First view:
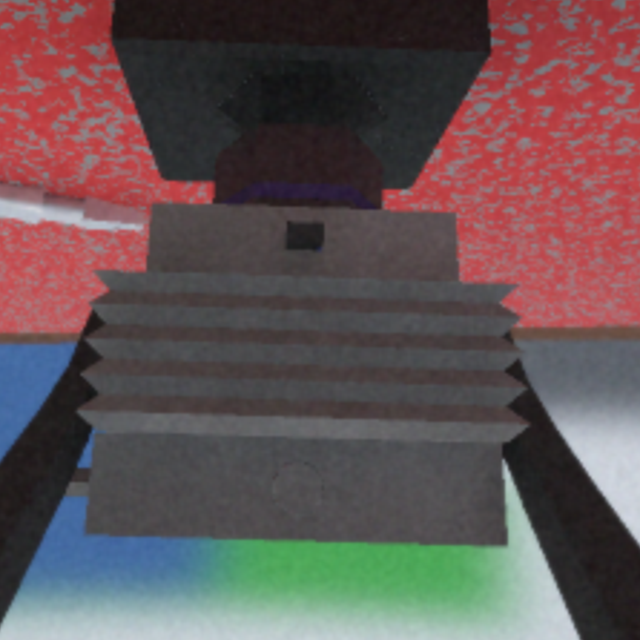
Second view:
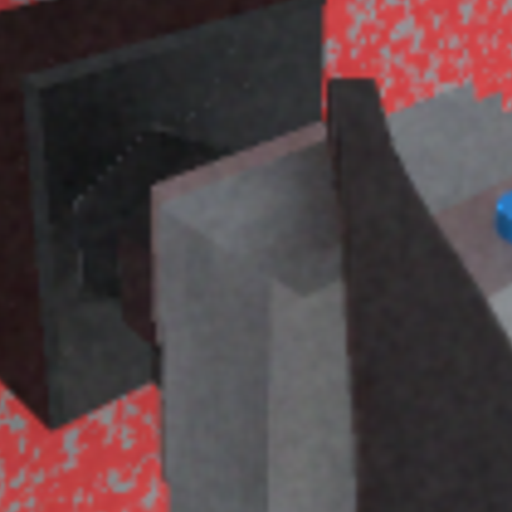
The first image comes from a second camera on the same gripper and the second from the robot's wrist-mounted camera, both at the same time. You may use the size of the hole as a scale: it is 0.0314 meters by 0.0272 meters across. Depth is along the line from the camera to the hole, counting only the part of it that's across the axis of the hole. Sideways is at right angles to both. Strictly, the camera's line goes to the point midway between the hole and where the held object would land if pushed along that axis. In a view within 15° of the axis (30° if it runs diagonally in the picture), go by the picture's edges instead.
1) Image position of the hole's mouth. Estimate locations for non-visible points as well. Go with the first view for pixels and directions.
(300, 115)
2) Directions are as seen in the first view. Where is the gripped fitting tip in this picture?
(299, 155)
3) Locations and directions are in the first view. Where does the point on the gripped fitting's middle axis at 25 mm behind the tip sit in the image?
(296, 287)
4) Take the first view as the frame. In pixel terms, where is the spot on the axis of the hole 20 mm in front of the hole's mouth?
(298, 215)
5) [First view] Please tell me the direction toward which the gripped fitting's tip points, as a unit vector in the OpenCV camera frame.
[0.03, -0.96, 0.28]
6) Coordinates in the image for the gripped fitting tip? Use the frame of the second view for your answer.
(188, 242)
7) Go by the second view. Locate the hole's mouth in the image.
(156, 221)
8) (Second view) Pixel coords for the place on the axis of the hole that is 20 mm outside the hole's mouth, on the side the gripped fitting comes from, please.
(238, 275)
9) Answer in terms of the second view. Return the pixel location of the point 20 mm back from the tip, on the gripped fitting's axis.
(276, 300)
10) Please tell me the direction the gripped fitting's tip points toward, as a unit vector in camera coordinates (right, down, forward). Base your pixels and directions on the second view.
[-0.64, -0.31, 0.70]
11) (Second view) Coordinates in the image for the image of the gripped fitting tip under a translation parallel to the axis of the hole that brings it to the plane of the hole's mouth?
(156, 221)
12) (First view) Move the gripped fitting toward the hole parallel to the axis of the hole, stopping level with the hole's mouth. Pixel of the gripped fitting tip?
(300, 115)
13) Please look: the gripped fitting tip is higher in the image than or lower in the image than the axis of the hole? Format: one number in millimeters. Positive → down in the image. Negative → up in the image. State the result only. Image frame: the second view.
0.0
